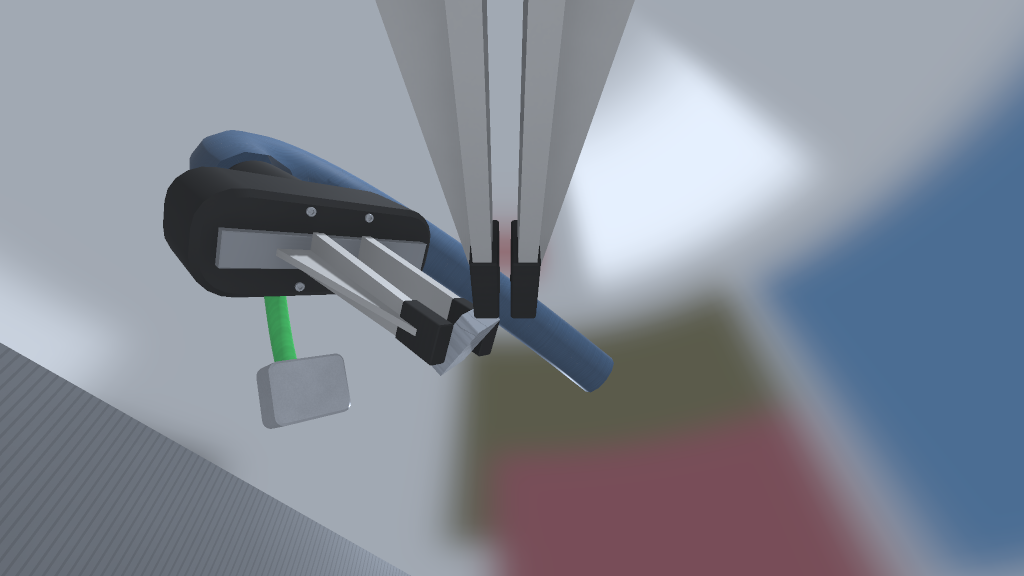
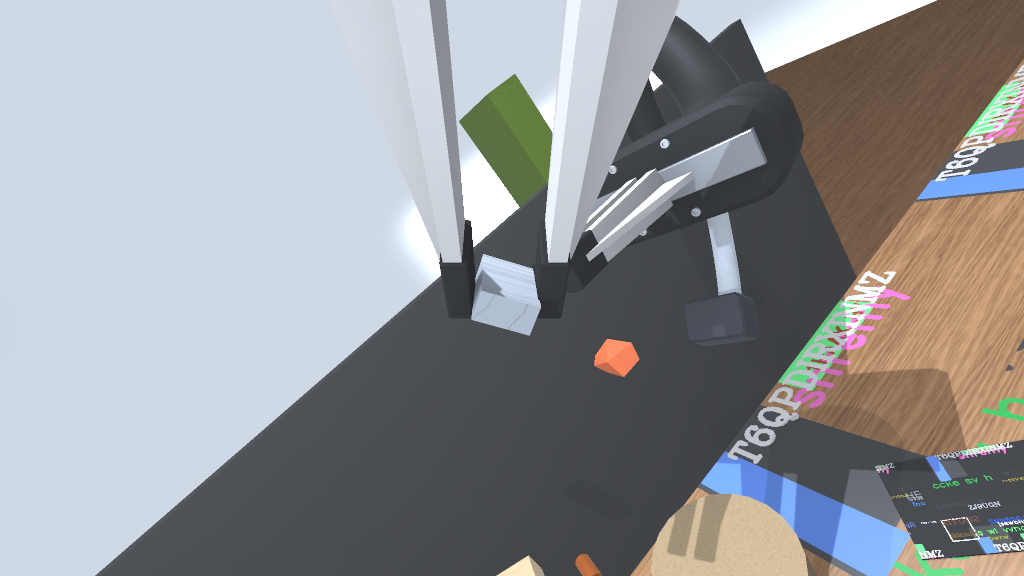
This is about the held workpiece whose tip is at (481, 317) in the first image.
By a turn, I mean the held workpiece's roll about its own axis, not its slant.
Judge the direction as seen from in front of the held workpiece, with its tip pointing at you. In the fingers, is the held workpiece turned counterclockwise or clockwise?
Counterclockwise
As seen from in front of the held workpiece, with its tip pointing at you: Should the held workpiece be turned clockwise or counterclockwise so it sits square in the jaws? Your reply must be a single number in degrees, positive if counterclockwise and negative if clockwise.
-18
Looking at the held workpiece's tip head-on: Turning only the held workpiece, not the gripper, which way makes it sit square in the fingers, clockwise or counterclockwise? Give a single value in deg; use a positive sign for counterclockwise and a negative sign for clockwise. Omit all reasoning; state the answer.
-18
